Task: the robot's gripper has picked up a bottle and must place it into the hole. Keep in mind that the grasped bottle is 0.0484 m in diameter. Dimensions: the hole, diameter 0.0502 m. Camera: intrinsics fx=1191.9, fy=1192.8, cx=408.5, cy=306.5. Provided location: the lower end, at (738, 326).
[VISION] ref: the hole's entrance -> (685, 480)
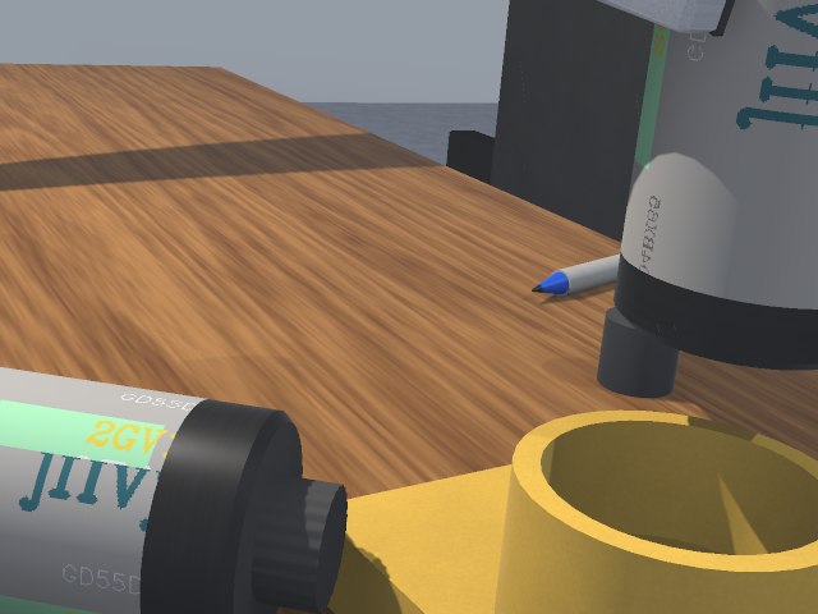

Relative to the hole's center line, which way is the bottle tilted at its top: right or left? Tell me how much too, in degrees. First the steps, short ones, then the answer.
Lower end at (738, 326)
50 mm back along its center line: (787, 63)
If it were straight, that would be at (785, 62)
The difference has a component of 2.3 px right
At about 5.82 px/mm, that's 2.3 / 5.82 = 0.4 mm
Its top leans asin(0.4 / 50) = 0° that way
So: 0 degrees
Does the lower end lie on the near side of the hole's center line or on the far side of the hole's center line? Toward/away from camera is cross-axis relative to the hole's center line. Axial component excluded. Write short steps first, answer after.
Lower end at (738, 326), hole at (685, 480)
Gap along the axis ≈ 19.1 mm
Pushed straight in, it lands at (721, 417)
Its miss has a component of 68.4 px to the far side
Scale that way ≈ 2.11 px/mm
Offset = 68.4 / 2.11 = 32.4 mm
So: Far side
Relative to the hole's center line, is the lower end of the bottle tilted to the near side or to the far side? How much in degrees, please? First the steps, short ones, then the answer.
If it were straight, the bottle would be seen about 73° from end-on
It's seen about 72° from end-on
Its top leans 73 - 72 = 1° to the near side, so its lower end points to the far side
So: 1 degree to the far side
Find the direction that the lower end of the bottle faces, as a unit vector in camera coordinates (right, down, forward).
[-0.09, 0.94, 0.32]
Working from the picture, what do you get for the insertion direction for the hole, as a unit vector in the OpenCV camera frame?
[-0.08, 0.95, 0.31]
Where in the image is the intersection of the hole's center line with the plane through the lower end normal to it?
(702, 377)
